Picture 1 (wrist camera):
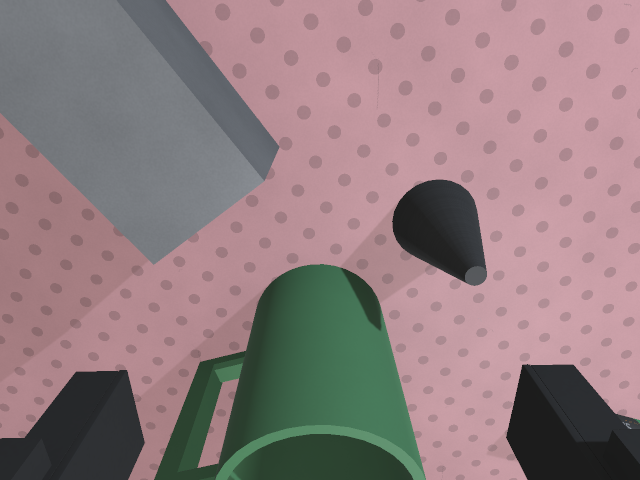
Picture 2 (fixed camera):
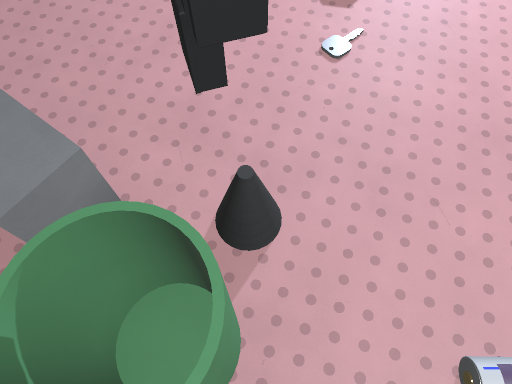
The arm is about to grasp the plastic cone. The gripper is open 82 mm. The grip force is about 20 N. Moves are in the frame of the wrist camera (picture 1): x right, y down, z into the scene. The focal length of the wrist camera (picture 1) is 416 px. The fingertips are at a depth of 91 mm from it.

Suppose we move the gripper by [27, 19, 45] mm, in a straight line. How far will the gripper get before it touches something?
About 40 mm

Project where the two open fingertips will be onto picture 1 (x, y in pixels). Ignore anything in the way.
[279, 408] and [529, 404]

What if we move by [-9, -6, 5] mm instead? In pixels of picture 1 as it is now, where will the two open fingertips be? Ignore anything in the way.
[109, 372] and [463, 366]
